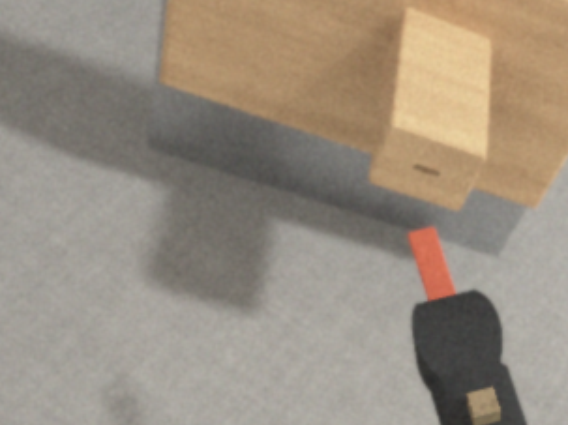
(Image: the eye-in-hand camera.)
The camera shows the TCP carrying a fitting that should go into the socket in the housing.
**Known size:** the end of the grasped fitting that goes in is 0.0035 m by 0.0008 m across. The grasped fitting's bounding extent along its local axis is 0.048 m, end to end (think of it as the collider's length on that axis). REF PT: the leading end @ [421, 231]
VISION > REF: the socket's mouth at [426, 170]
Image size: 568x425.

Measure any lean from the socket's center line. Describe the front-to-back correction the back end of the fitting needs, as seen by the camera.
Leaning toward the camera

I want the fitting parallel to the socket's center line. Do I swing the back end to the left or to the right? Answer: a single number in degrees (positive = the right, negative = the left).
-19

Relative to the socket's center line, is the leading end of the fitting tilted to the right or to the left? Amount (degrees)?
Left, 19°

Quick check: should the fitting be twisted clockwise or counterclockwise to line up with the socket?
clockwise

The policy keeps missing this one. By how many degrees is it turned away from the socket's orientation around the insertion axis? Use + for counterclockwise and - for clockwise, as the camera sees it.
23°

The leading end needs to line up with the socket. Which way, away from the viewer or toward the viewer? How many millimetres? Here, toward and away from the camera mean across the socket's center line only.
Away, 11 mm

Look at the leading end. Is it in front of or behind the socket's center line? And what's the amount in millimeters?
In front, 11 mm

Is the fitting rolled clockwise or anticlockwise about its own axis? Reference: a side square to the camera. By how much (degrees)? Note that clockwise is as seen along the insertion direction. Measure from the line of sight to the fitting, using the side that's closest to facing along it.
Clockwise, 8°
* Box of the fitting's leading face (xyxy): [407, 226, 434, 236]
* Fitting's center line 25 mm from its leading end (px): [478, 409]
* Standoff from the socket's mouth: 23 mm
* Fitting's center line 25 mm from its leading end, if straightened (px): [406, 398]
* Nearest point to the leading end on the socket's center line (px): [415, 290]
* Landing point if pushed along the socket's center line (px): [431, 107]
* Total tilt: 21°
